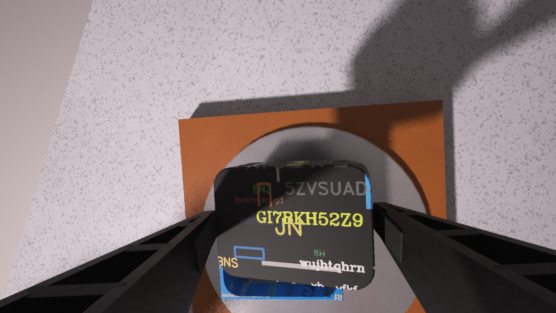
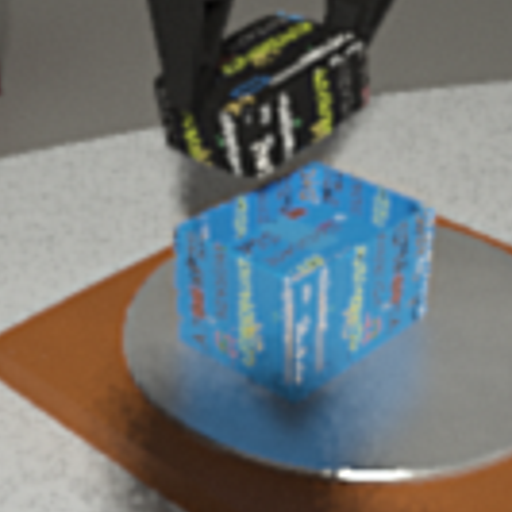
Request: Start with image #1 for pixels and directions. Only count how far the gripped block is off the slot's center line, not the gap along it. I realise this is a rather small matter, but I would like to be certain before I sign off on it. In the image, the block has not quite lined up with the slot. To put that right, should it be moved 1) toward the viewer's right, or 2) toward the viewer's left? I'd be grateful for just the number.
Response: 2
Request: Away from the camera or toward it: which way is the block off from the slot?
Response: toward
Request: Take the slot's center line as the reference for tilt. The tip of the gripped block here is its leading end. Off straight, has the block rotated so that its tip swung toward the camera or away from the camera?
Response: Toward the camera
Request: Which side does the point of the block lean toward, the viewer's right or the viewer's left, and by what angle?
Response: The viewer's right, 11°
